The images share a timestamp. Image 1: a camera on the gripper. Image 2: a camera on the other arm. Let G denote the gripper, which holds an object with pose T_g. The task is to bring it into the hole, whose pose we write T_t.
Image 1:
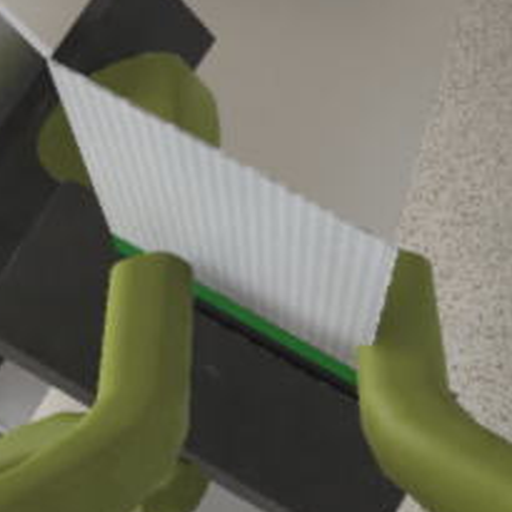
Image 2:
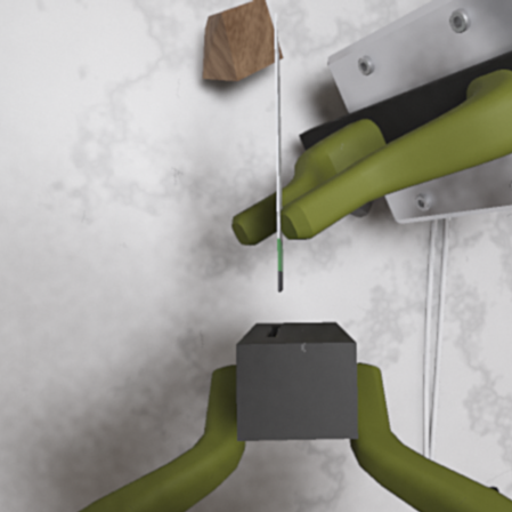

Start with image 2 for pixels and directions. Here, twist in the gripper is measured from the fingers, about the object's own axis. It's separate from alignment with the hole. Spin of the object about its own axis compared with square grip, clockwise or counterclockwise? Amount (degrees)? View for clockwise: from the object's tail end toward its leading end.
Clockwise, 31.2 deg
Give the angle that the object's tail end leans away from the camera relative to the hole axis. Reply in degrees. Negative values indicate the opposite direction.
-0.1
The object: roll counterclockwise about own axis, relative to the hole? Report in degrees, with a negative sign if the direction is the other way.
0.0
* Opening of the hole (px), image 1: (243, 327)
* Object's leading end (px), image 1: (238, 325)
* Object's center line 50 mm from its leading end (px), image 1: (218, 157)
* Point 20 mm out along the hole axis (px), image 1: (238, 279)
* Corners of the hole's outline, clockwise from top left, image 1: (132, 257), (364, 388), (357, 401), (125, 269)
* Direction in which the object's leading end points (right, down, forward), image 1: [0.01, 0.38, 0.92]
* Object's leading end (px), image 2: (281, 291)
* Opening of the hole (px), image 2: (273, 330)
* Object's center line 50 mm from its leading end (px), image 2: (277, 48)
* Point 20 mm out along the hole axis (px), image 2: (272, 233)
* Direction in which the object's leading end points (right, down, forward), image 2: [0.01, 1.00, 0.01]
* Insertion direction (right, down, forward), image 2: [0.01, 1.00, 0.01]
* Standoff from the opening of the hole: 8.1 mm
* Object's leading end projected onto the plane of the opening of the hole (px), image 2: (281, 330)
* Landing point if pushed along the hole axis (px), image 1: (240, 342)
